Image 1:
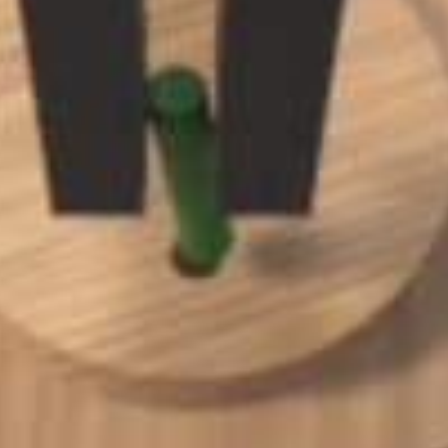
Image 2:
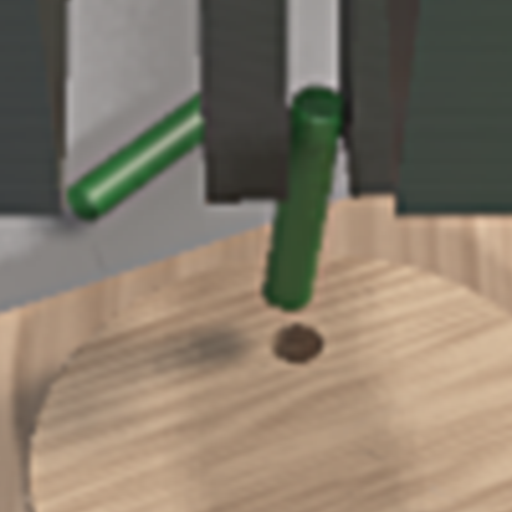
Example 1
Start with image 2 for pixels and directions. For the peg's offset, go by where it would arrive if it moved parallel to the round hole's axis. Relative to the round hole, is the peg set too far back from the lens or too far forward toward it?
Too far back from the lens, 1.5 mm.

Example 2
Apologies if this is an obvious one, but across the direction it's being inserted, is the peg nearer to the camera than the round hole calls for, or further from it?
further

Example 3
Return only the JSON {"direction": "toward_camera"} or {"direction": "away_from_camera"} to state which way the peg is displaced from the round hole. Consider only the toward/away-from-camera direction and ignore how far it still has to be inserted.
{"direction": "away_from_camera"}

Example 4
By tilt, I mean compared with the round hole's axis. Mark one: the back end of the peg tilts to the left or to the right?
right

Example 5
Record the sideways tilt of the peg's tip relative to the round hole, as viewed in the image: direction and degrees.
Left, 7°

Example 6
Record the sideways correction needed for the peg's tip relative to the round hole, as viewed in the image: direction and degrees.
Right, 7°

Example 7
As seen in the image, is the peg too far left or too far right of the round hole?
Too far left

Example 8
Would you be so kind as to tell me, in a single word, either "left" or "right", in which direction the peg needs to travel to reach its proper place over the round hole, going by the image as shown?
right
